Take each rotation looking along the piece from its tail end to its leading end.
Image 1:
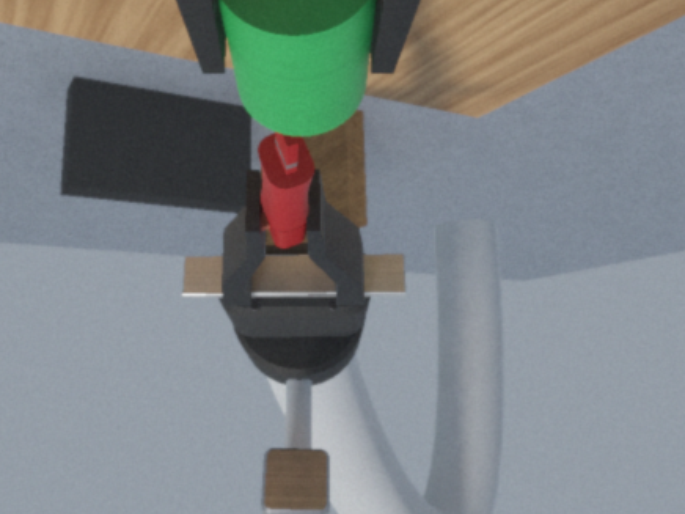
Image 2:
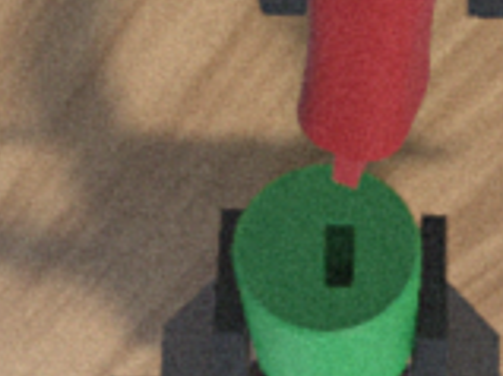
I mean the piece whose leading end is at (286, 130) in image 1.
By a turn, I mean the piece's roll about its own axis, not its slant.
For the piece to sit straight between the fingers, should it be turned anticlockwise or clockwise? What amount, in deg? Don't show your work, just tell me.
anticlockwise, 20.9 degrees

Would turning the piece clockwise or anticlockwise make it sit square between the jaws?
anticlockwise
